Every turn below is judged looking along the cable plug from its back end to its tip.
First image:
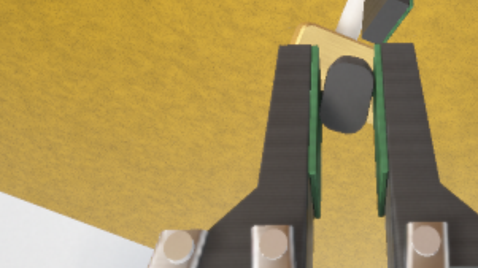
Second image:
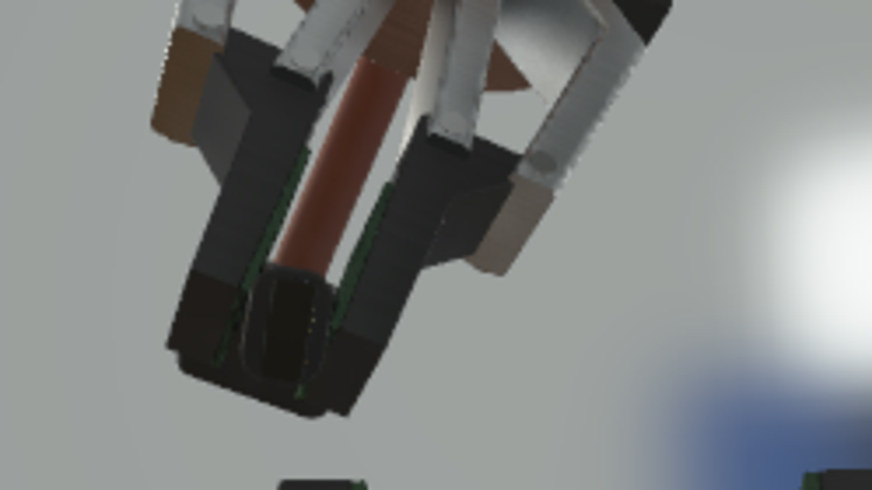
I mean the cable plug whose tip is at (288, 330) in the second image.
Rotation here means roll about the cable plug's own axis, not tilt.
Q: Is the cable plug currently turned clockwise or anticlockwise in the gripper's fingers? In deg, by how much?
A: 13° clockwise
